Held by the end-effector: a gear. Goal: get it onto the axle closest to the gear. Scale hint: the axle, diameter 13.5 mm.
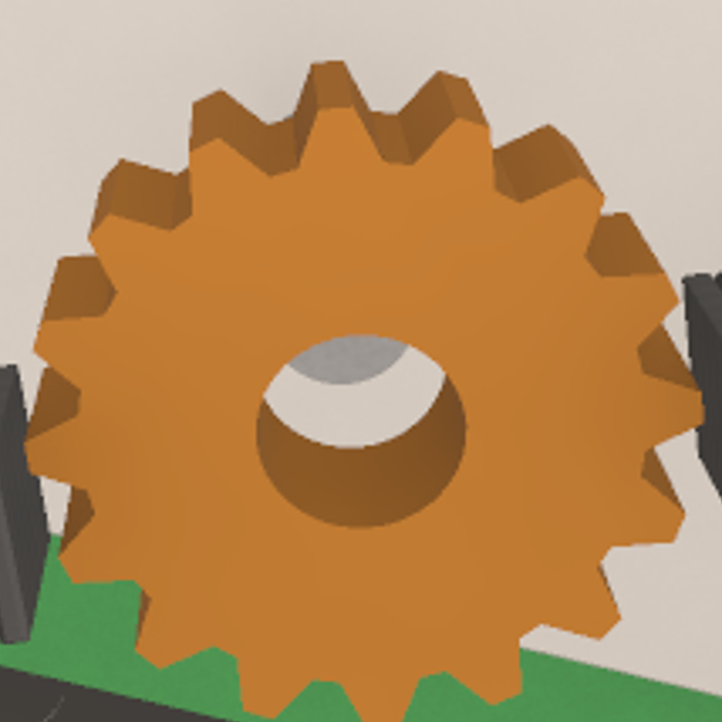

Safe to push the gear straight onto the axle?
Yes. It's lined up and straight, so push it straight on.
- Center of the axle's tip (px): (341, 314)
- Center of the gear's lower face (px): (350, 359)
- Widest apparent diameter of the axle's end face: 151 px
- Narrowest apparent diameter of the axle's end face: 140 px
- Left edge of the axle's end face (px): (266, 325)
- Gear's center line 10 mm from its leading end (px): (357, 409)
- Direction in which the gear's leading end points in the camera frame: [0.04, -0.26, 0.96]
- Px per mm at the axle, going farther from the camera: 10.4
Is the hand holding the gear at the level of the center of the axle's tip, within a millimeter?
No
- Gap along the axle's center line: 9.8 mm
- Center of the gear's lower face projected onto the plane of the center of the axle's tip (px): (343, 316)
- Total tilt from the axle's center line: 0.2 deg
